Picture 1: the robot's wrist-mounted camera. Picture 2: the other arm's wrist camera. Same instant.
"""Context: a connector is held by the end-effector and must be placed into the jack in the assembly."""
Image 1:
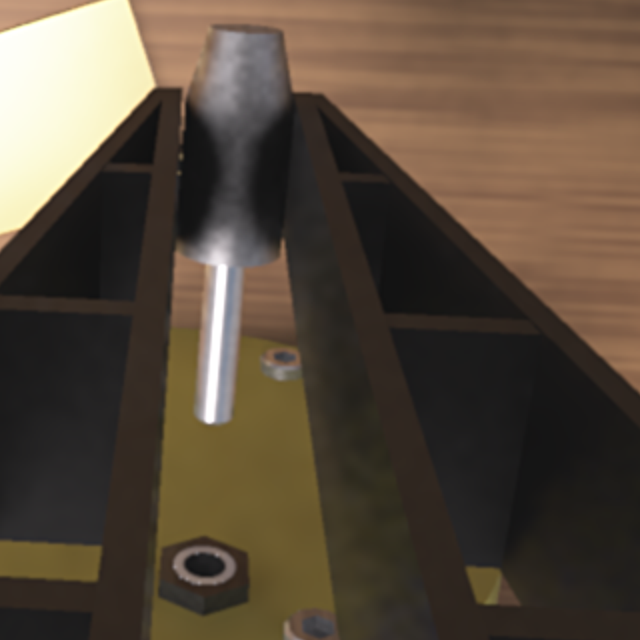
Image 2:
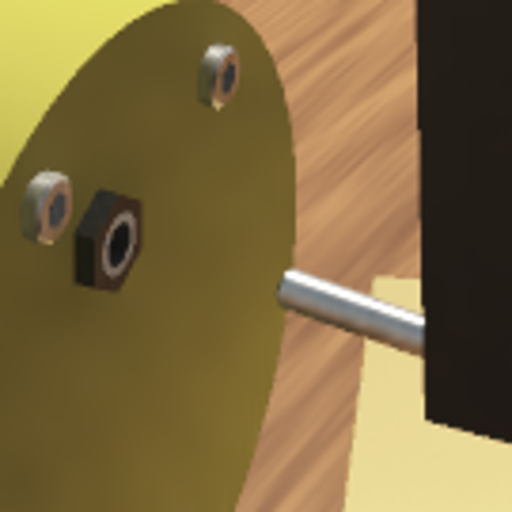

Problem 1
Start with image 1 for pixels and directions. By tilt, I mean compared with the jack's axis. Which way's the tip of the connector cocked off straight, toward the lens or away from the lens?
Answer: Toward
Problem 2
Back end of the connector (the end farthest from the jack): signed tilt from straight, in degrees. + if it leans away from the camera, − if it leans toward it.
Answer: 5°
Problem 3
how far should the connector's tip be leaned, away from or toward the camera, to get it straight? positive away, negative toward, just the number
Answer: +5°
